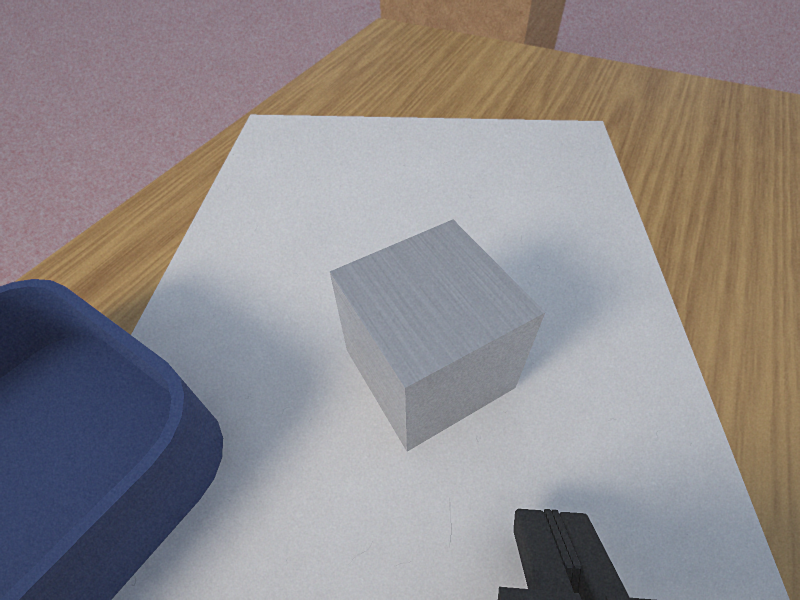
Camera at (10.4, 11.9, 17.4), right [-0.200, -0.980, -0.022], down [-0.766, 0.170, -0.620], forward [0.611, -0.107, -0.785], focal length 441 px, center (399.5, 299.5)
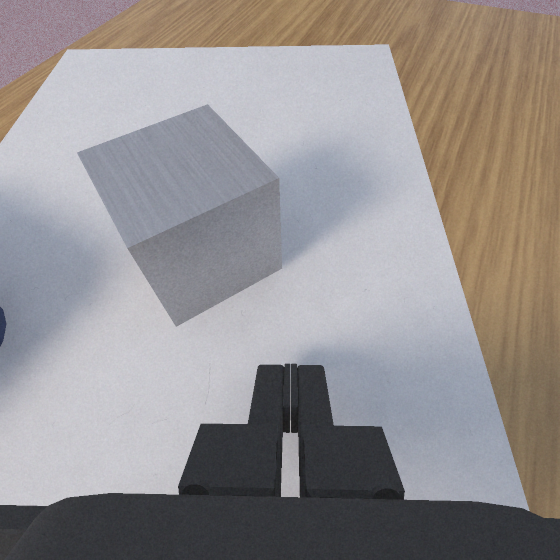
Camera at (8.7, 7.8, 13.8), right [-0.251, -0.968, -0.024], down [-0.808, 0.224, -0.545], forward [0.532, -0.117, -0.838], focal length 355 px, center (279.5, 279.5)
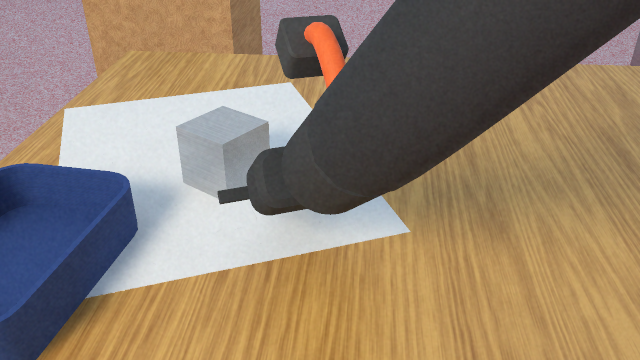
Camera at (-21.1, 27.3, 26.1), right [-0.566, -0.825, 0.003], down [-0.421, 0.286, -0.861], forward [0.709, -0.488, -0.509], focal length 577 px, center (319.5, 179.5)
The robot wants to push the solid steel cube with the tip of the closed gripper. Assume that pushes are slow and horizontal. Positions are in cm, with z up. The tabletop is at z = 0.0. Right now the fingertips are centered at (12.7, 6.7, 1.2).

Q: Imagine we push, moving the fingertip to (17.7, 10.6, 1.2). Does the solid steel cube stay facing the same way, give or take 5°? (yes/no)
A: no

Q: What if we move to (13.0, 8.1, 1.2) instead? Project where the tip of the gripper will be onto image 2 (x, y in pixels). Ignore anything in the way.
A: (250, 376)
